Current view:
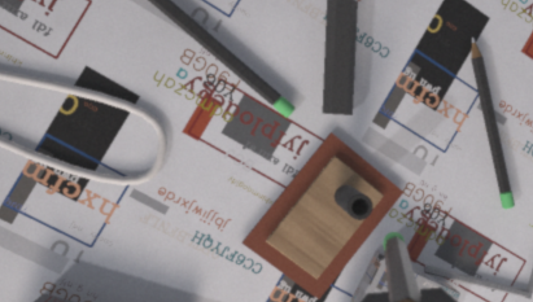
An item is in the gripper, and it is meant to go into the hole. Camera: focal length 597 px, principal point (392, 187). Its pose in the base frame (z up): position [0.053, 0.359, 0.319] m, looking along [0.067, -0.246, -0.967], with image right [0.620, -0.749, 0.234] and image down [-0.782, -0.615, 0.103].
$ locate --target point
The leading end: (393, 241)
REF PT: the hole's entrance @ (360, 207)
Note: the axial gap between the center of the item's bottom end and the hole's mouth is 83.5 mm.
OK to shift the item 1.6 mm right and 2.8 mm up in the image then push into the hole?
No. Tilt the item's rear end 12° right, pivoting on its leading end. Then make that move, and guide it straight in.
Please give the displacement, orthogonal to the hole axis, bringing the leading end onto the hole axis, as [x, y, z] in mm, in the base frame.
[3.2, 0.6, 0.0]
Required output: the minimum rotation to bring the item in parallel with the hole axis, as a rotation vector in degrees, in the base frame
[10, 6, 0]
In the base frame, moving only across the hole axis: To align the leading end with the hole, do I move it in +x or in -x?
+x
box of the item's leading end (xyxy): [385, 233, 401, 249]
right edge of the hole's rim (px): (368, 206)
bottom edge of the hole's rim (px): (360, 215)
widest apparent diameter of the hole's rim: 17 px
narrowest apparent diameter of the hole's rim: 17 px
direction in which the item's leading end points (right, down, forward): [-0.03, -0.08, 1.00]
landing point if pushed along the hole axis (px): (357, 212)
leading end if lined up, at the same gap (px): (397, 234)
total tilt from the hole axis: 12°
